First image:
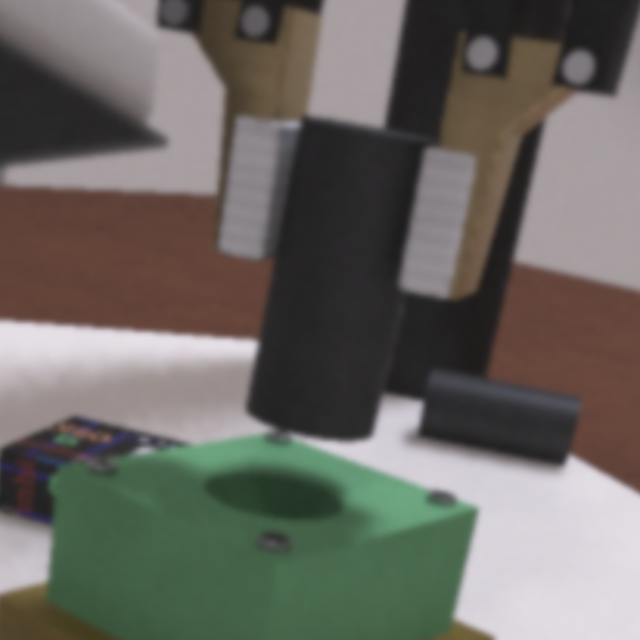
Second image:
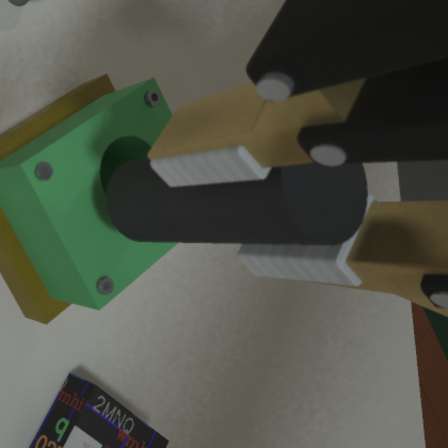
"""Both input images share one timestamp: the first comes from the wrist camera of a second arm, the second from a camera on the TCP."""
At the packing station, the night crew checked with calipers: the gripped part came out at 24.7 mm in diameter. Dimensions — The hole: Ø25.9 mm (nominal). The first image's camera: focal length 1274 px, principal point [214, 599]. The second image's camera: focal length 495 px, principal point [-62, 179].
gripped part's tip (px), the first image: [309, 420]
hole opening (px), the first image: [273, 495]
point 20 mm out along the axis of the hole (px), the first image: [291, 388]
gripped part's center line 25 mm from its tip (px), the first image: [337, 287]
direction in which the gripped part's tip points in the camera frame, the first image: [-0.18, 0.90, 0.39]
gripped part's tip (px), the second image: [140, 200]
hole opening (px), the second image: [132, 174]
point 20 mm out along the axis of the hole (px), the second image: [181, 168]
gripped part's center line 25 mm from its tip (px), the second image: [211, 194]
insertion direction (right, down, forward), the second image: [-0.35, 0.08, 0.93]
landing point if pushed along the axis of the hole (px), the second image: [112, 202]
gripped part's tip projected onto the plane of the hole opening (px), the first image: [298, 481]

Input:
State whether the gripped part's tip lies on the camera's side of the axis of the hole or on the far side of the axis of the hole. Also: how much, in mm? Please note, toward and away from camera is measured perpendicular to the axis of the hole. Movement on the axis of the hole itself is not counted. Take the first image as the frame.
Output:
11.6 mm to the far side

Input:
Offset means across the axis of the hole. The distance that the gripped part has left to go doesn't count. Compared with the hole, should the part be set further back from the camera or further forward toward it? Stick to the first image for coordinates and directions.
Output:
Further forward

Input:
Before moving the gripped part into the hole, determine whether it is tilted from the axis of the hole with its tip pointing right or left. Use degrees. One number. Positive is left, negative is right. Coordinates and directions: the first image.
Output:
+2

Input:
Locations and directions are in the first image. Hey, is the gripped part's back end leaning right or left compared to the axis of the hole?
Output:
right

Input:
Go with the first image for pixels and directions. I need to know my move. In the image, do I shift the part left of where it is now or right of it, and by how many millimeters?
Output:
Left of it, 4.1 mm

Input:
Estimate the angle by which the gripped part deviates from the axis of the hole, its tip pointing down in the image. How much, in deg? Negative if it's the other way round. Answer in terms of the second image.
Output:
+2
